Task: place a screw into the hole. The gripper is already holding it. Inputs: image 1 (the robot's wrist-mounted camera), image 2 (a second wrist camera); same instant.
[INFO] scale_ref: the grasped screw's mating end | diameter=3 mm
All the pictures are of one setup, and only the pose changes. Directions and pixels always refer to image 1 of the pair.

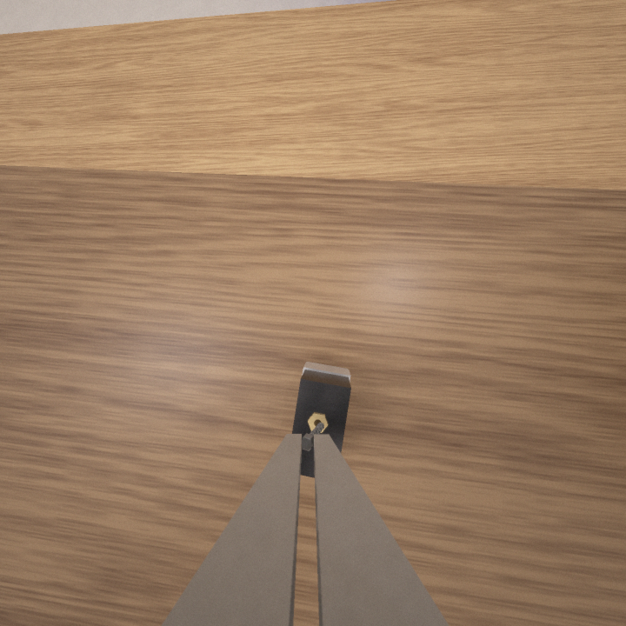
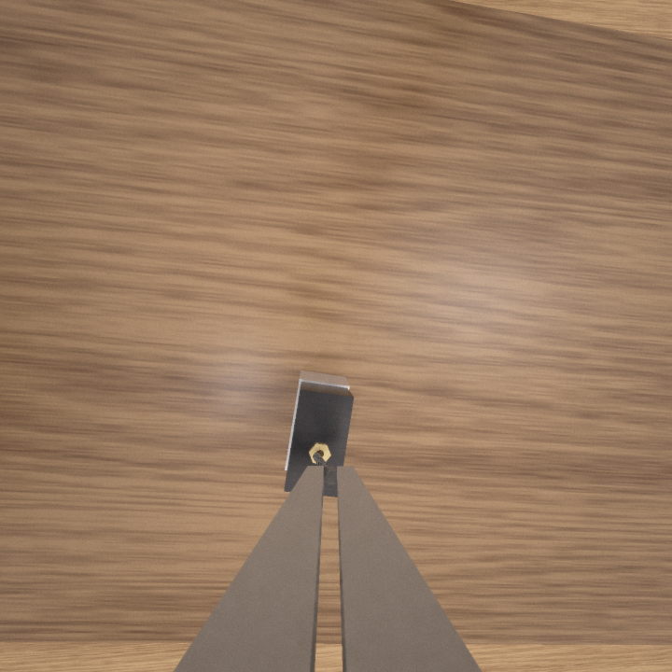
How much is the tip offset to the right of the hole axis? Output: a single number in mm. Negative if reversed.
1.6
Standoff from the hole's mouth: 2.1 mm

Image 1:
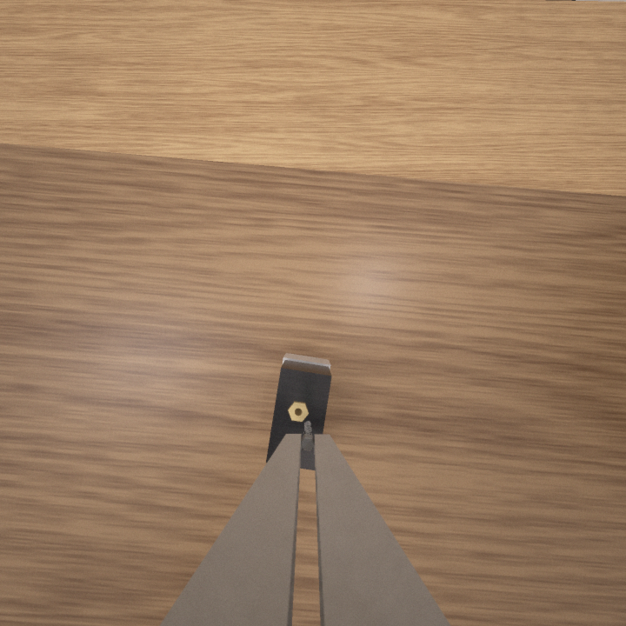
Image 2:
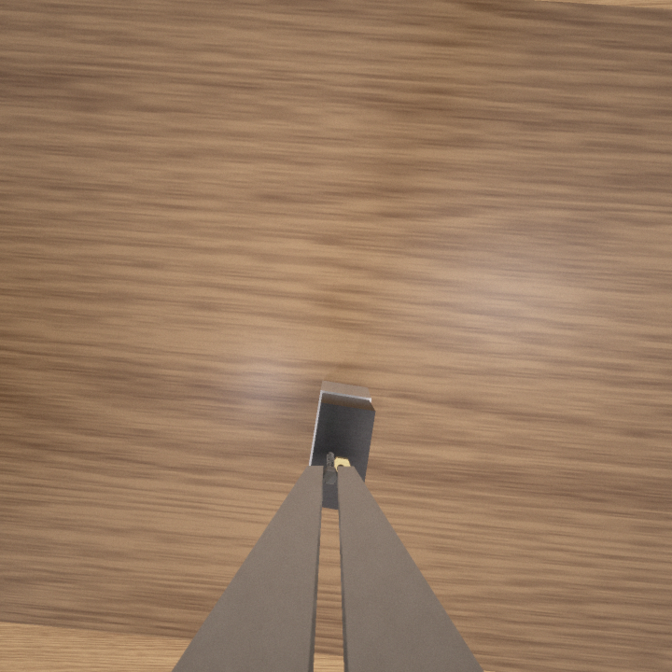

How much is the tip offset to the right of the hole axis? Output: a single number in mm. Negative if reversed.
4.3
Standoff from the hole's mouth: 0.2 mm

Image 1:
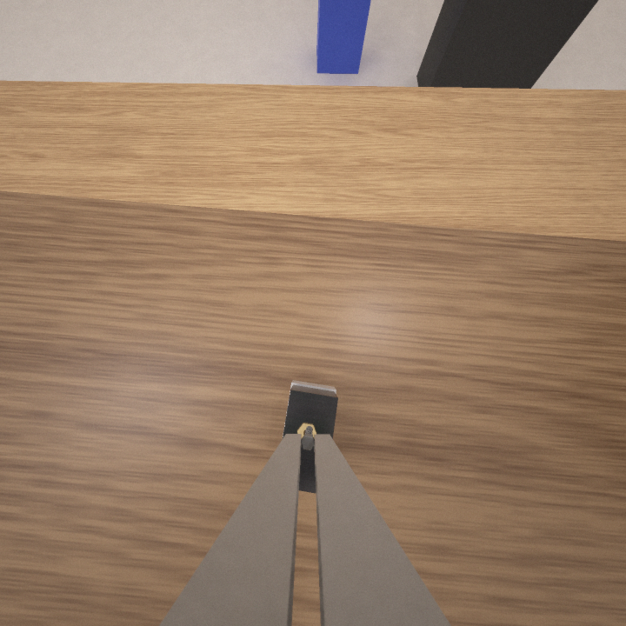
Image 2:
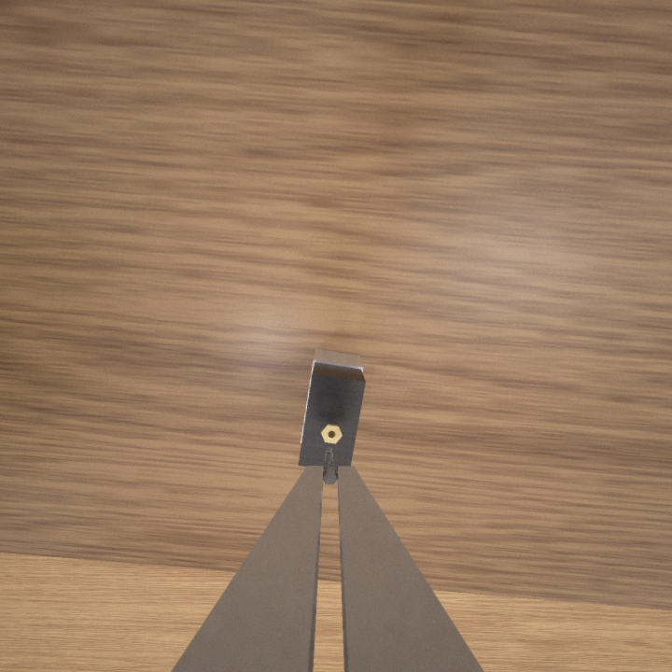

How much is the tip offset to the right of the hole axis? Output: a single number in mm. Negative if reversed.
1.0
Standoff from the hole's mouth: 6.4 mm

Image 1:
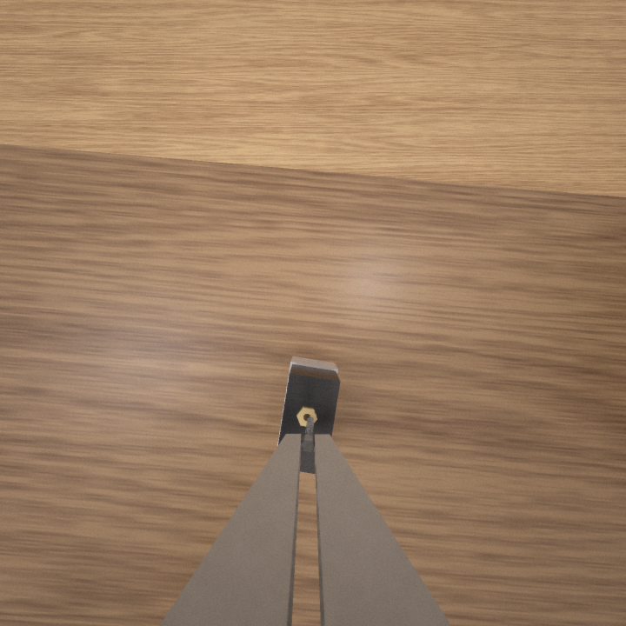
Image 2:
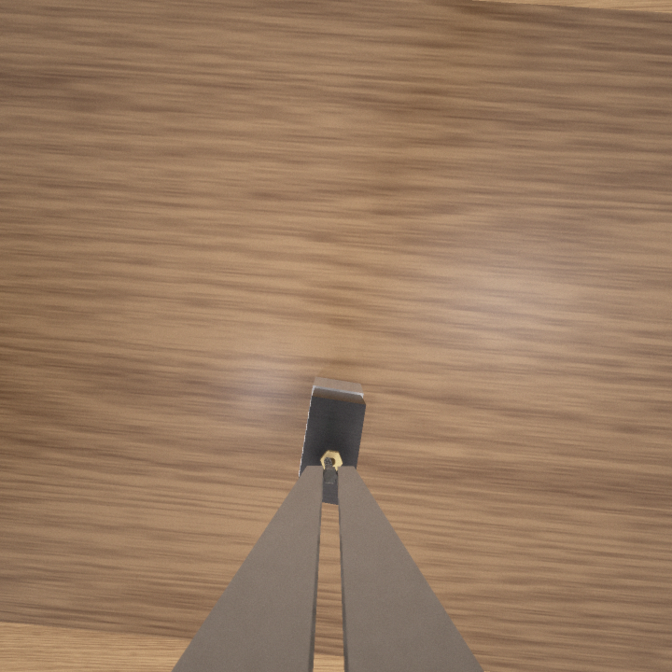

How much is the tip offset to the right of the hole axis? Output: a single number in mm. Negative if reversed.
1.5
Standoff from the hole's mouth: 0.7 mm
